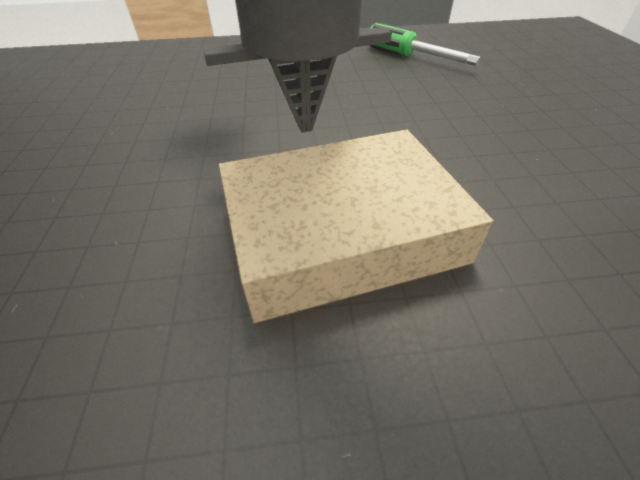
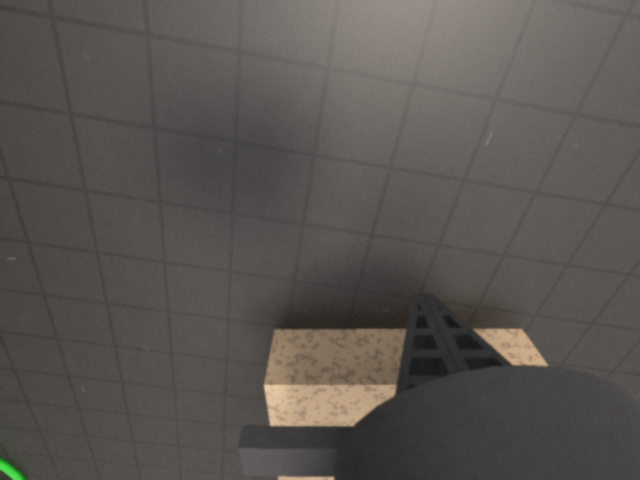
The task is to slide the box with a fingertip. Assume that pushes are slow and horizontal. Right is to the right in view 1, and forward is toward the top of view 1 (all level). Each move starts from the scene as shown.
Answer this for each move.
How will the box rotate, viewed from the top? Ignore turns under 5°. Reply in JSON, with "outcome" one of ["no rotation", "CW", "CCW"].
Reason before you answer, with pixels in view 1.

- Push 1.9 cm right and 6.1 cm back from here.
Center of mass: (342, 211)
Path: (305, 128) to (335, 183)
Looking along the push, its line passes 0.1 cm left of the center of mass.
That leaves almost no lever to turn it.
Answer: {"outcome": "no rotation"}

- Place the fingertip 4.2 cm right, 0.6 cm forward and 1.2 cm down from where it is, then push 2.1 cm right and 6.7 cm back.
Center of mass: (342, 211)
Path: (364, 138) to (409, 198)
Looking along the push, its line passes 4.3 cm left of the center of mass.
Pushing on the left turns it clockwise.
Answer: {"outcome": "CW"}
